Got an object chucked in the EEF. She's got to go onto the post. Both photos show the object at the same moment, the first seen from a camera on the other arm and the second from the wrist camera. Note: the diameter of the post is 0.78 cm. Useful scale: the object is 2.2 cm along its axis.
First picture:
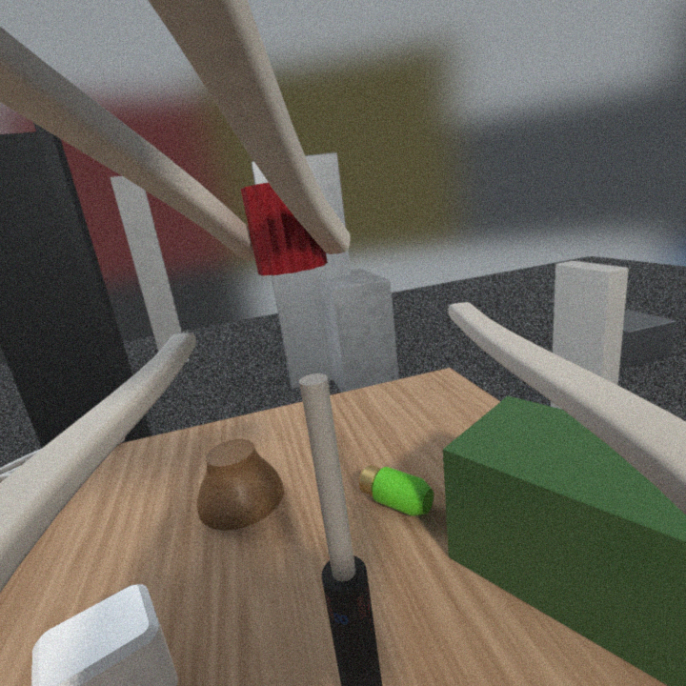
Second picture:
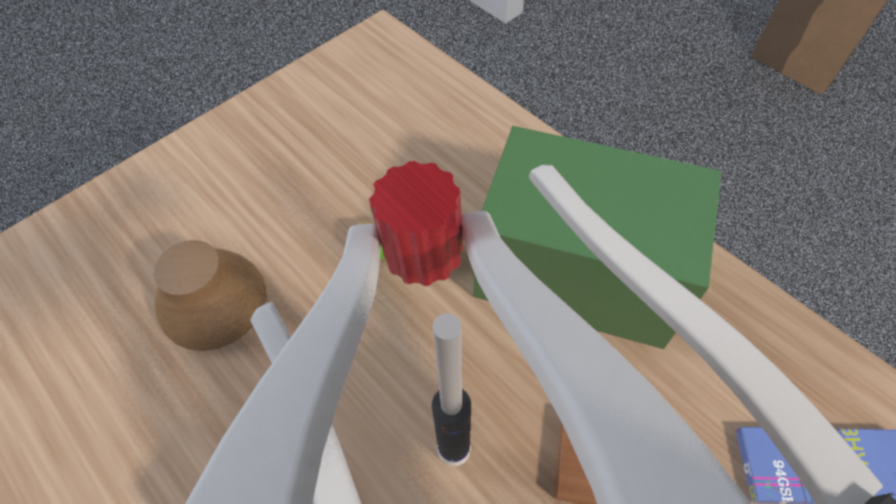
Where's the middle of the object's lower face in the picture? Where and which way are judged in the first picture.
(293, 268)
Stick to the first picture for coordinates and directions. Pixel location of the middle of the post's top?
(313, 379)
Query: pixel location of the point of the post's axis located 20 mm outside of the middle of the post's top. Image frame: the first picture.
(302, 309)
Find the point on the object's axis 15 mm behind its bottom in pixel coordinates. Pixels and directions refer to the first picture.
(282, 210)
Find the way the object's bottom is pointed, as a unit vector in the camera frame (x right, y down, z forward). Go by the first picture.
[0.15, 0.94, 0.30]
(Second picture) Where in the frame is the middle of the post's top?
(446, 326)
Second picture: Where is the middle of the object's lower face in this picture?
(423, 251)
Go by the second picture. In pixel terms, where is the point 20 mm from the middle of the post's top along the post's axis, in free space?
(444, 291)
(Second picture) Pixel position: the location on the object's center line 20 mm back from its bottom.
(415, 200)
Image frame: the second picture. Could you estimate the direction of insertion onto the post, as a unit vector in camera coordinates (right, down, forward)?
[0.02, 0.53, 0.85]
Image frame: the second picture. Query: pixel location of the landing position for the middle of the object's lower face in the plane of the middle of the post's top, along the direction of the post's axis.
(429, 308)
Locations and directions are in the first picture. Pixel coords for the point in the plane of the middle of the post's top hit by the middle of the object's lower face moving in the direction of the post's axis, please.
(309, 370)
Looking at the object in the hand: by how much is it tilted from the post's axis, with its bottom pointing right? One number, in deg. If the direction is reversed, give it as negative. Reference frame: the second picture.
1.6
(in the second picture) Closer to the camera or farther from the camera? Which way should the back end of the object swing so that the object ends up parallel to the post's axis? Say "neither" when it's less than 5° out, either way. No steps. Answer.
neither
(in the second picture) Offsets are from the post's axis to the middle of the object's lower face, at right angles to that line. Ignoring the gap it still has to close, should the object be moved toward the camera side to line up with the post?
Yes
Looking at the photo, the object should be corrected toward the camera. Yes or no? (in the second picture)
Yes
